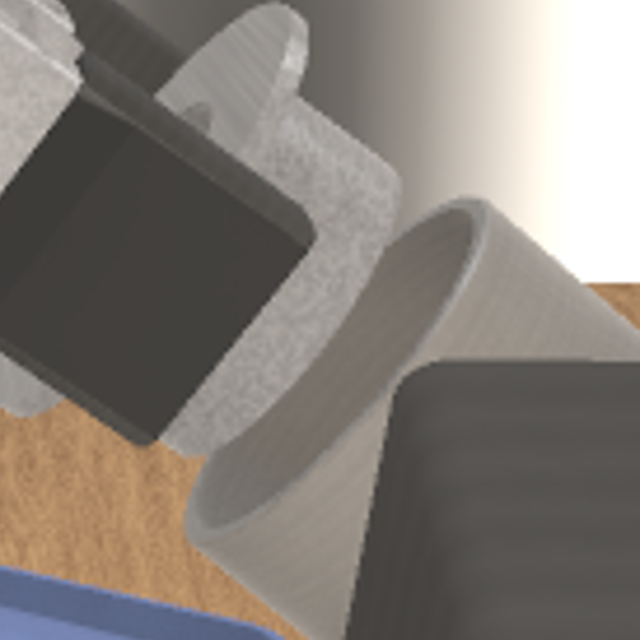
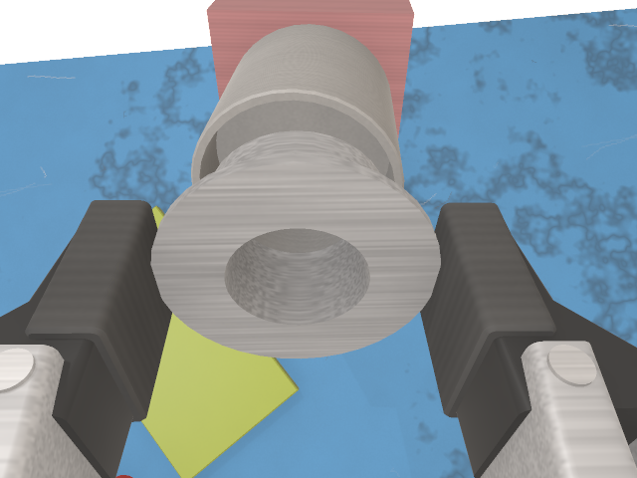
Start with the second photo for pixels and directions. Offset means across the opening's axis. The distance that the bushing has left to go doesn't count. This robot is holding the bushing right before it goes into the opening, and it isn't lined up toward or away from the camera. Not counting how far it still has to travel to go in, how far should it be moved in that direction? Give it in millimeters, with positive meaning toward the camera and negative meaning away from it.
-1 mm
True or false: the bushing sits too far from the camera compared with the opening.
False
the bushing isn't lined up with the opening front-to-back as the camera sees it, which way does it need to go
back, away from the camera
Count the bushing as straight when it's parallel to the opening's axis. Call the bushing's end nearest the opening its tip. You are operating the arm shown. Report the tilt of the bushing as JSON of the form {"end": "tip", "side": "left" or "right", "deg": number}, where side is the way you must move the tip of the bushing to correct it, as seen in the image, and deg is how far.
{"end": "tip", "side": "right", "deg": 5}
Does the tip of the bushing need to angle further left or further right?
Further right
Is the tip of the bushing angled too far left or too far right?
Too far left
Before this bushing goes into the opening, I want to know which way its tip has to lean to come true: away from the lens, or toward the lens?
Away from the lens
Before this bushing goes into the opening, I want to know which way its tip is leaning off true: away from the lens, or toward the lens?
Toward the lens
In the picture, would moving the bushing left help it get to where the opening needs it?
Yes
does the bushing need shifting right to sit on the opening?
no
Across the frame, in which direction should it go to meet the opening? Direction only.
left
